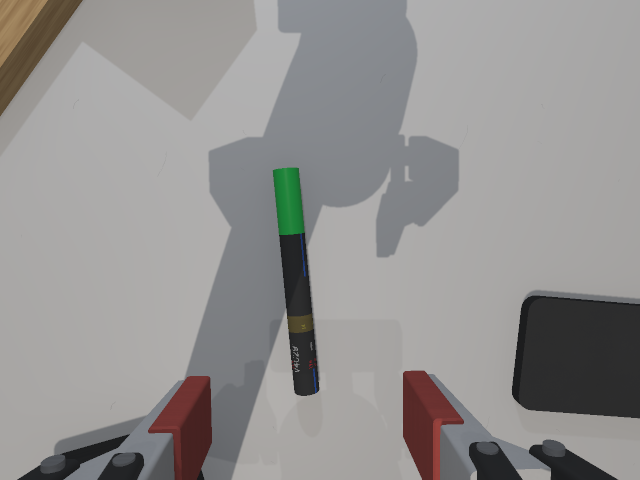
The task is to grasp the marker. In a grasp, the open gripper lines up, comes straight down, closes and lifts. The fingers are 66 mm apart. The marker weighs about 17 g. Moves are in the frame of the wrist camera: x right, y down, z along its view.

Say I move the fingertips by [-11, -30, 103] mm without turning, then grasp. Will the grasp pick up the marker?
No.

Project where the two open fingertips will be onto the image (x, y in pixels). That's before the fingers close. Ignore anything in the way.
[237, 288] and [349, 286]

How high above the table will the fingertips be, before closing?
23 mm
